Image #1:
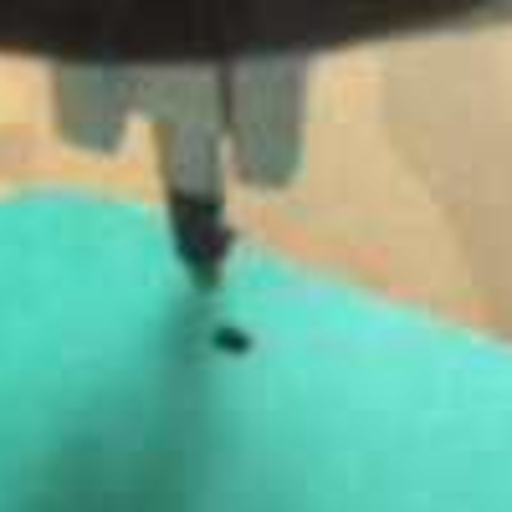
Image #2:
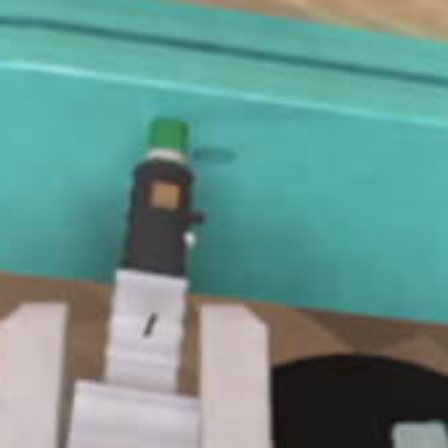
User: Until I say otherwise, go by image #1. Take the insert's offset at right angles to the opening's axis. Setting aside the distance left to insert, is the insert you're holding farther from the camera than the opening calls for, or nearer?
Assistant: Farther
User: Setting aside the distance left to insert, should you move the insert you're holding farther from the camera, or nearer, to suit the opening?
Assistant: Nearer
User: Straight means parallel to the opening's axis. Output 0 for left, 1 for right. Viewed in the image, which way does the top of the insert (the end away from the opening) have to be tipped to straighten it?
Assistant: 1
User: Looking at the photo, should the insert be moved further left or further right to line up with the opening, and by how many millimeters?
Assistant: Further right, 2.4 mm
